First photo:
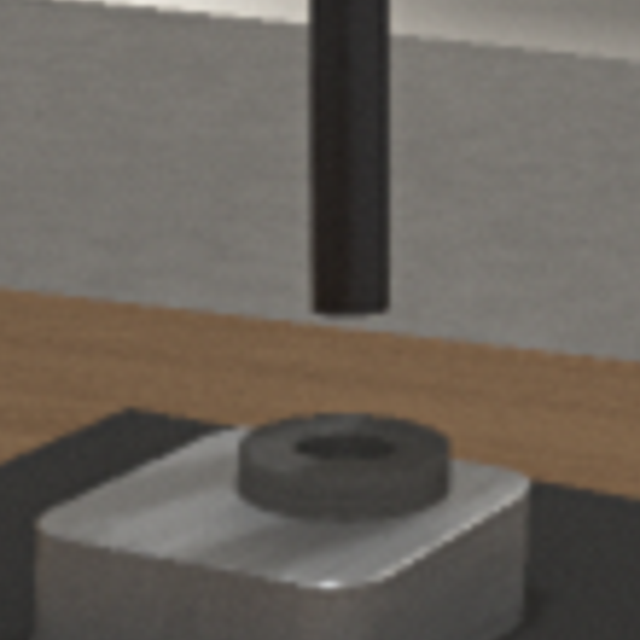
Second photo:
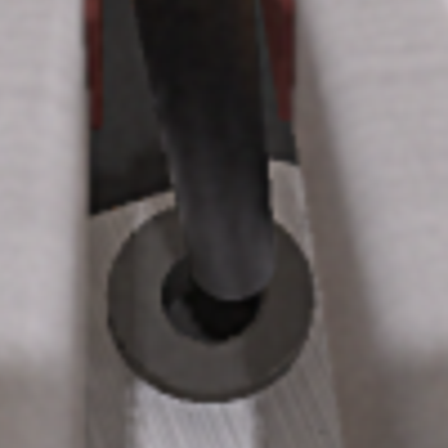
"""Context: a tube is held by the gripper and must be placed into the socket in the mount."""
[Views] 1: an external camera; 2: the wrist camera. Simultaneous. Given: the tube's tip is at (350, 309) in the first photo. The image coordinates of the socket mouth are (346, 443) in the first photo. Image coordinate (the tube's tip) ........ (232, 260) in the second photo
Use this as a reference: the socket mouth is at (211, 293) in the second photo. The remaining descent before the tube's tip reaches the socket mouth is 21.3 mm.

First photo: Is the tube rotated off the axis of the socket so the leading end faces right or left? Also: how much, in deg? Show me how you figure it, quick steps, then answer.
Leading end at (350, 309)
30 mm back along its center line: (350, 103)
If it were straight, that would be at (361, 106)
The difference has a component of 11.4 px left
At about 7.28 px/mm, that's 11.4 / 7.28 = 1.6 mm
Its back end leans asin(1.6 / 30) = 3° that way, so its leading end points right
Final answer: 3 degrees right
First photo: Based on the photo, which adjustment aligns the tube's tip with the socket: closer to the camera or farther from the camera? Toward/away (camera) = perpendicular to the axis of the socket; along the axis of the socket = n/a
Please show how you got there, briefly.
The first photo: leading end at (350, 309), socket at (346, 443)
The second photo: leading end at (232, 260), socket at (211, 293)
Let g be the gap along the axis, d the offset away from the first photo's camera, and s the offset to the right in the first photo
s ≈ -0.4 mm
In the first photo it looks 19.3 mm out along the axis: 0.95 g + 0.31 d = 19.3
In the second photo it looks 2.4 mm across the axis (right is positive): -0.81 d + 0.58 s = 2.4
Solving: g = 21.4 mm, d = -3.2 mm
Final answer: farther
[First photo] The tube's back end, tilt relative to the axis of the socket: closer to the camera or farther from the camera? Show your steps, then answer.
If it were straight, the tube would be seen about 74° from end-on
It's seen about 78° from end-on
Its back end leans 78 - 74 = 4° farther from the camera, so its leading end points closer to the camera
Final answer: farther
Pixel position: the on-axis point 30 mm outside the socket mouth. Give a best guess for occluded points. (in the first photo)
(357, 245)
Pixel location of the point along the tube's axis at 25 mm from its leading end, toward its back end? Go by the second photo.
(222, 188)
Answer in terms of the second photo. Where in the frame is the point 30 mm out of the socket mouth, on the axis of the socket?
(217, 219)
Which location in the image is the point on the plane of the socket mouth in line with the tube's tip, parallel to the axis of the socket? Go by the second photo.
(227, 309)
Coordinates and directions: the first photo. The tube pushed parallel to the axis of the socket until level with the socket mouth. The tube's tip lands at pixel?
(342, 450)
